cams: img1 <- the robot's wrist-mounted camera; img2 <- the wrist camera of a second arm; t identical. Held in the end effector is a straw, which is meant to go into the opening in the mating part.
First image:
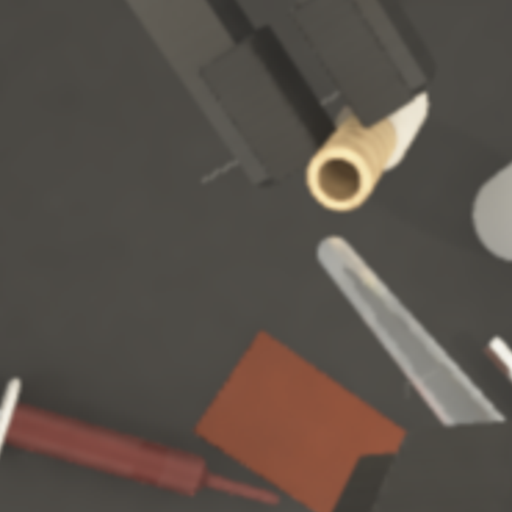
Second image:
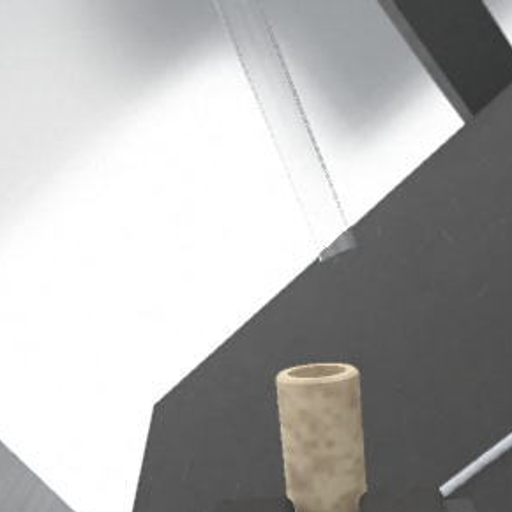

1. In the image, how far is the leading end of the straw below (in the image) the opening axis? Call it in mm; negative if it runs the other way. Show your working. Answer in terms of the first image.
Tip at (333, 253), opening at (339, 179)
Gap along the axis ≈ 12.5 mm
Pushed straight in, it lands at (347, 230)
Its miss has a component of 50.9 px toward the bottom of the picture
Scale that way ≈ 6.31 px/mm
Offset = 50.9 / 6.31 = 8.1 mm
Answer: 8.1

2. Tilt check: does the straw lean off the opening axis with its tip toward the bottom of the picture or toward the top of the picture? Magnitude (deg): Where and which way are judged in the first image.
down, 4°

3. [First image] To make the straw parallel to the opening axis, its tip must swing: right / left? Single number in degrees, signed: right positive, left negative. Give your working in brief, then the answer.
Tip at (333, 253)
50 mm back along its center line: (400, 333)
If it were straight, that would be at (261, 372)
The difference has a component of 137.3 px right
At about 8.42 px/mm, that's 137.3 / 8.42 = 16.3 mm
Its rear end leans asin(16.3 / 50) = 19° that way, so its tip points left
Answer: 19

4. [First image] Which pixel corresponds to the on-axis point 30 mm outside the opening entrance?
(302, 231)

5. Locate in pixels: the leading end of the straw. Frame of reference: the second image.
(339, 253)

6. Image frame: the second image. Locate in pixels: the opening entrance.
(317, 371)

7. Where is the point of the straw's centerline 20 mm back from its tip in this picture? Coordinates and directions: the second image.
(271, 86)

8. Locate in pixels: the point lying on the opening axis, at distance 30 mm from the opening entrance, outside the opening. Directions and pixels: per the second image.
(294, 90)

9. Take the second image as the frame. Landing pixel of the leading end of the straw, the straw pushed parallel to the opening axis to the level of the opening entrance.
(346, 357)
